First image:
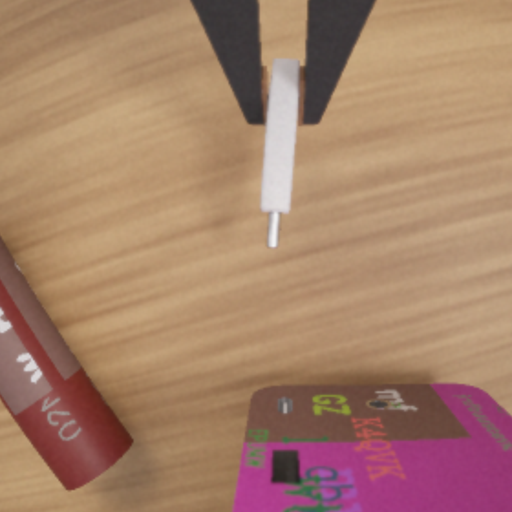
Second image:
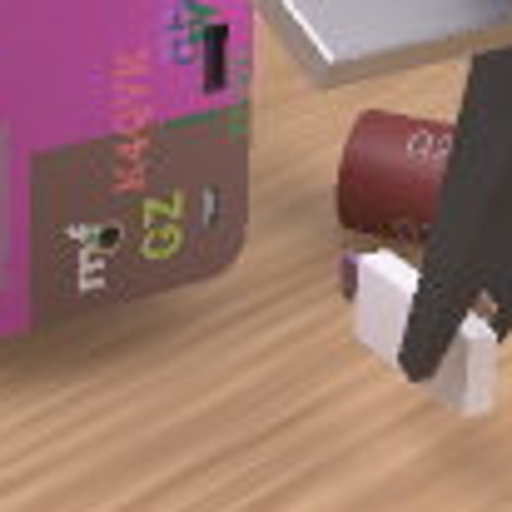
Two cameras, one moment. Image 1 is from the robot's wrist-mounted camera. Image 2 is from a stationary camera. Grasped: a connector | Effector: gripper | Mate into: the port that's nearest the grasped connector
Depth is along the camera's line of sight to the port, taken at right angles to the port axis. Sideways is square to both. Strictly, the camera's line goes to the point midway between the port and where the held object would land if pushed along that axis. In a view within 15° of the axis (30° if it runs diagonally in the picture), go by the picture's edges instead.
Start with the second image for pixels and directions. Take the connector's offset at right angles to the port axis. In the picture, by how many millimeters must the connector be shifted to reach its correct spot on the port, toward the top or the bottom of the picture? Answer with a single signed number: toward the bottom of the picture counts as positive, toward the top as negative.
+3.3 mm

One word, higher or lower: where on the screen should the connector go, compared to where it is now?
lower

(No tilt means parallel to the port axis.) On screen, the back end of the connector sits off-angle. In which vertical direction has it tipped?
Down

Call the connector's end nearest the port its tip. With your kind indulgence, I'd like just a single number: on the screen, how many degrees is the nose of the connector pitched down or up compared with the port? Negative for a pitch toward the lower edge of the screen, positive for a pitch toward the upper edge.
+3°

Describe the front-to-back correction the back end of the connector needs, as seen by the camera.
Leaning away from the camera
